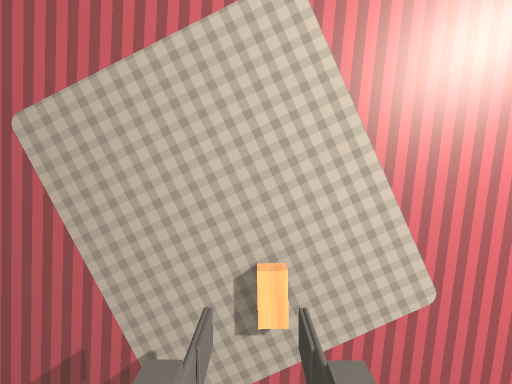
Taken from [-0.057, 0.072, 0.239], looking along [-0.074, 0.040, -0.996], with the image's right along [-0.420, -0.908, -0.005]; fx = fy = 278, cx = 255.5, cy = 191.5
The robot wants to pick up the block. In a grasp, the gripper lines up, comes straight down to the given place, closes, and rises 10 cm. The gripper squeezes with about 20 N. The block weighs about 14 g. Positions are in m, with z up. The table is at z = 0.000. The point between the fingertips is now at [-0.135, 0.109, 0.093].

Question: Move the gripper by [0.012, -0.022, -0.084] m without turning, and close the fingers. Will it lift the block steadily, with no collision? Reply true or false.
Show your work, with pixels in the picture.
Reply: Open fingertips: [245, 248] and [301, 248]
Their height above the table: 0.009 m
Way in: clear.
Between the pads: nothing. They close 0.004 m to the side of it.
Answer: false

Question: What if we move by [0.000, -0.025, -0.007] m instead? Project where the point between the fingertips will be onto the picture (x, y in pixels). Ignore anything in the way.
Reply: [295, 302]
